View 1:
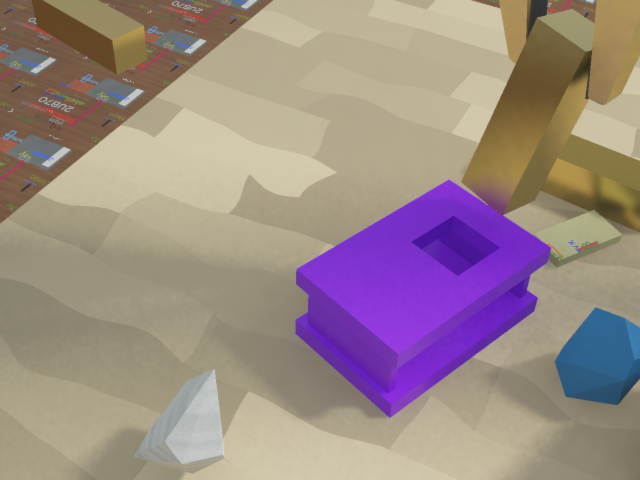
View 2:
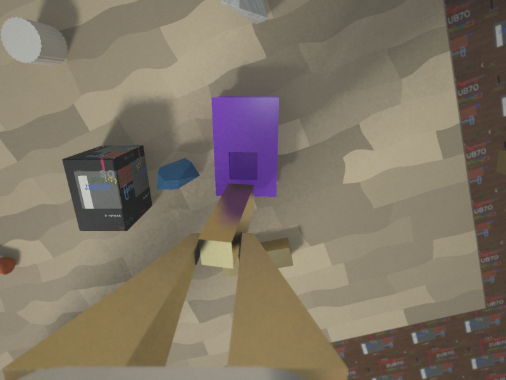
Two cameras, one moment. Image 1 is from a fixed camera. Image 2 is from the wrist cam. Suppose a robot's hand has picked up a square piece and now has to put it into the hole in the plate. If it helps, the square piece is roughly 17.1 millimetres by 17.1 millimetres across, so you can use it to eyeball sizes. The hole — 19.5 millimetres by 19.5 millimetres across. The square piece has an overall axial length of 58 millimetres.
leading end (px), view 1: (497,191)
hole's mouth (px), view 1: (455,244)
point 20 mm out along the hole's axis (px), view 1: (464,195)
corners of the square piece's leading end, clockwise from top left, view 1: (460,182), (494,168), (534,200), (501,216)
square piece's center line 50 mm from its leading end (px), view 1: (566,53)
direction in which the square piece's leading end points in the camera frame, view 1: [-0.26, 0.73, 0.64]
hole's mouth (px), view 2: (243,166)
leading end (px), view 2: (241,195)
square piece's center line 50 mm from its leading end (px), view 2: (220,244)
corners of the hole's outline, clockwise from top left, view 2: (228,152), (257,152), (257,179), (229,179)
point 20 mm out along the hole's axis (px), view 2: (240,174)
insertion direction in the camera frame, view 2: [0.06, -0.34, 0.94]
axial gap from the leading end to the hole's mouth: 12.7 mm
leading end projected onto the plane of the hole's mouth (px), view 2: (243,189)
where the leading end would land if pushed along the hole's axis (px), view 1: (491,222)

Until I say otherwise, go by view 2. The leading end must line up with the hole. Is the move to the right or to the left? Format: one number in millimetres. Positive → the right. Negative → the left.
-4.8

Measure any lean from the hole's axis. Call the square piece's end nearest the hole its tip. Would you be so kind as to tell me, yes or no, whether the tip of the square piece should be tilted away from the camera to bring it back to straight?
Yes

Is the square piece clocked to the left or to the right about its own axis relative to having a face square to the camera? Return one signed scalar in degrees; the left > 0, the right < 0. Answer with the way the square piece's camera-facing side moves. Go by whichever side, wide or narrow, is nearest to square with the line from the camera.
22

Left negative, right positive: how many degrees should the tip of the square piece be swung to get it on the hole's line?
-4°

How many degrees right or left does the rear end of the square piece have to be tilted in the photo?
4° right.

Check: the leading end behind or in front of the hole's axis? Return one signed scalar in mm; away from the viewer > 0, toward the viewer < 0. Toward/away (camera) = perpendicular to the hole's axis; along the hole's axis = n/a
16.0

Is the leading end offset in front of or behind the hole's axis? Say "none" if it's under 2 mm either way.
behind

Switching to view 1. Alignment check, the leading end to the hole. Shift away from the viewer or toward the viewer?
toward

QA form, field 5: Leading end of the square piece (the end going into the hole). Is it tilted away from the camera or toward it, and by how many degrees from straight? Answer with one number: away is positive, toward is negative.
-5°

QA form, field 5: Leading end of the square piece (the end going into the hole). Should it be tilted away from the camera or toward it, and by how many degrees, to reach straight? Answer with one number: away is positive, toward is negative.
5°
